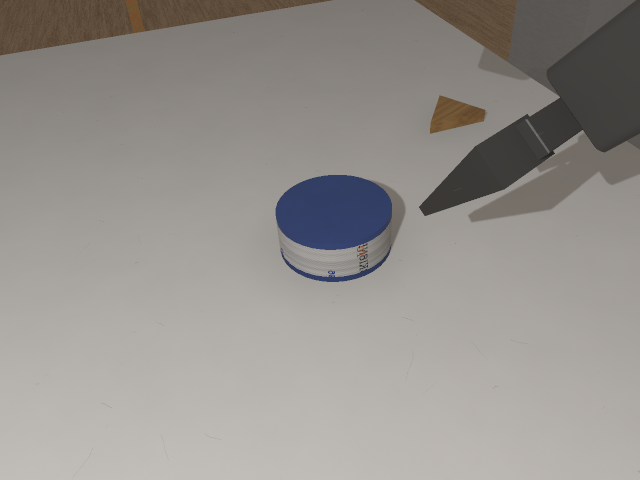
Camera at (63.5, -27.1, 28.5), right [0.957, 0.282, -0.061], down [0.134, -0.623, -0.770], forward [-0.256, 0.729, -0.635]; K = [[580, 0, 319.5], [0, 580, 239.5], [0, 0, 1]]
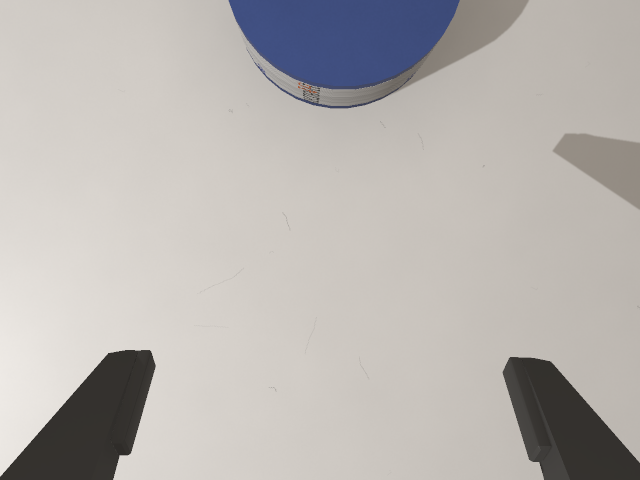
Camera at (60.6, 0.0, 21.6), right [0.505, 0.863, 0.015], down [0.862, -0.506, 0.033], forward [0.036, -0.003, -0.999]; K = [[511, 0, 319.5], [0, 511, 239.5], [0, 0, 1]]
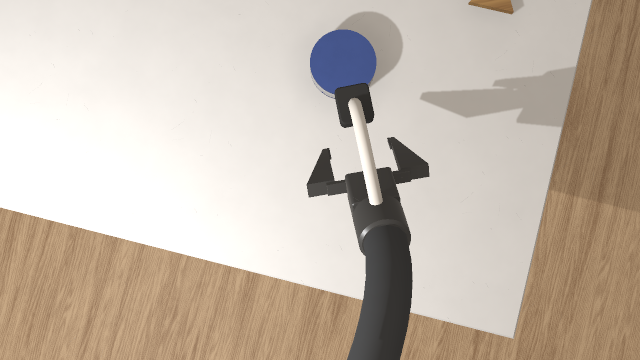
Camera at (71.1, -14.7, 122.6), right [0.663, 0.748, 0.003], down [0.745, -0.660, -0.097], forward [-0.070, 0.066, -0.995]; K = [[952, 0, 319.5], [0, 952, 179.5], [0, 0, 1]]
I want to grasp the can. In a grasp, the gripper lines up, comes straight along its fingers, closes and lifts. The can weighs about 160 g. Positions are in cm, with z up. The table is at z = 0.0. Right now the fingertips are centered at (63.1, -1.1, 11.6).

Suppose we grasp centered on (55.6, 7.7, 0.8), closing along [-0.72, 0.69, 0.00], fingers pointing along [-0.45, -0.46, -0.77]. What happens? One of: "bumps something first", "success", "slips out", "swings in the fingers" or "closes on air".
slips out
